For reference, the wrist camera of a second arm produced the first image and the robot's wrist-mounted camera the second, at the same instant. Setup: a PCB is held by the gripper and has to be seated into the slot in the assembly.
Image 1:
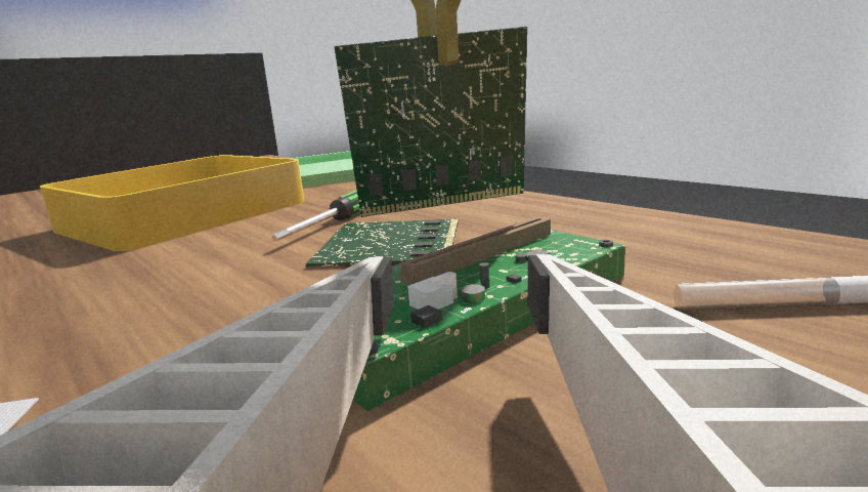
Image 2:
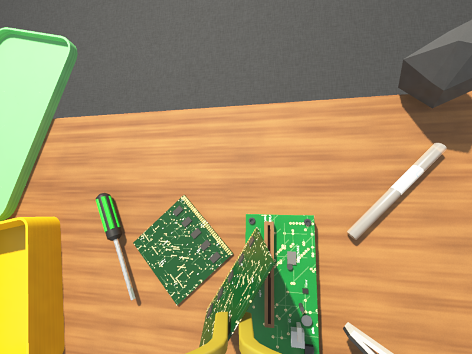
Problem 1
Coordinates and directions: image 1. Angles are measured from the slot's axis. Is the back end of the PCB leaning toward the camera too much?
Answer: Yes
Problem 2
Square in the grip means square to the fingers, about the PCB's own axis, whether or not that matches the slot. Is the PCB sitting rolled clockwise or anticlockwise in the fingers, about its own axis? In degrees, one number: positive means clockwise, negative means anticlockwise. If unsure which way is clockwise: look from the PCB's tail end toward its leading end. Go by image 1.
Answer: 31
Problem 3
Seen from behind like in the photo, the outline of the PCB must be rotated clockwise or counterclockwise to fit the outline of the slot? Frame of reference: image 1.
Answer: counterclockwise
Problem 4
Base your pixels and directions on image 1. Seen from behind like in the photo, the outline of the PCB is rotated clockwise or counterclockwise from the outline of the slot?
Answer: clockwise
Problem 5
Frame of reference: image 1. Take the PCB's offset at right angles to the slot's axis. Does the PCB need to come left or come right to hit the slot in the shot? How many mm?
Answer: Right, 15.5 mm
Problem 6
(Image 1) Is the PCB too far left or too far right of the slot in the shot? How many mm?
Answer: Left, 15.5 mm
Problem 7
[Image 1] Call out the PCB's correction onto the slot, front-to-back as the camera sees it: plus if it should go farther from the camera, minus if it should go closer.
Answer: -22.8 mm
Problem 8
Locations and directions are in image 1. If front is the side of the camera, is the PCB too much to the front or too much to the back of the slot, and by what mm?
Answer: Too much to the back, 22.8 mm.
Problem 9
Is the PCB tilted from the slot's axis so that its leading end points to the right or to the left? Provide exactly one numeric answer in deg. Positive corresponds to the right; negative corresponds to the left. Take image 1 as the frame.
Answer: -1
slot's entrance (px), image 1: [483, 238]
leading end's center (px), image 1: [443, 204]
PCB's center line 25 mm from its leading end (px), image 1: [440, 150]
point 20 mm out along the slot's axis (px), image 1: [480, 189]
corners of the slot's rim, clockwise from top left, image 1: [411, 261], [537, 219], [541, 219], [415, 263]
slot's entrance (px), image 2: [269, 272]
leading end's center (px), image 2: [232, 268]
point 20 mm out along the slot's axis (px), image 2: [268, 280]
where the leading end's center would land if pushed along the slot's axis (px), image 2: [234, 265]
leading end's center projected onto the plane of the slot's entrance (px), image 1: [445, 225]
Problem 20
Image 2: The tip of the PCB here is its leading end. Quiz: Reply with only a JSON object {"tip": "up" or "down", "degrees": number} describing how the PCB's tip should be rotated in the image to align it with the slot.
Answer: {"tip": "down", "degrees": 9}
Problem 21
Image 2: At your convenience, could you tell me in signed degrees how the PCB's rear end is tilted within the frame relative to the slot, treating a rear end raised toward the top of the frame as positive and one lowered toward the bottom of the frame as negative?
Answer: -9°
